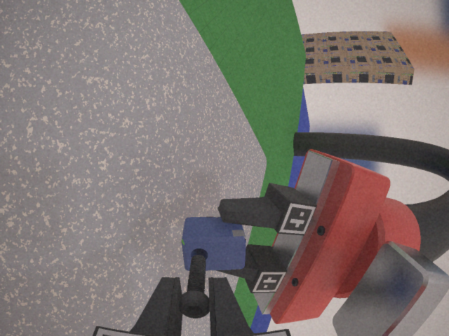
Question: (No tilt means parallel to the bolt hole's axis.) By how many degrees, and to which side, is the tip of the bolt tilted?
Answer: 2° to the right
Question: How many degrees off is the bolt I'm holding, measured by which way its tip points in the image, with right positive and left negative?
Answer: 2°
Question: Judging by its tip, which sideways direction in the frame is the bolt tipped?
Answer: Right
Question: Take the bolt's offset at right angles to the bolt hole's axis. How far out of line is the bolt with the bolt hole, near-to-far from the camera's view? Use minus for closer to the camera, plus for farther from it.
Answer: -3.5 mm
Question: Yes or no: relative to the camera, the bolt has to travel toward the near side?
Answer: No
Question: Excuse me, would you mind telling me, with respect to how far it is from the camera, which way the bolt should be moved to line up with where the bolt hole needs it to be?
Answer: Farther from the camera
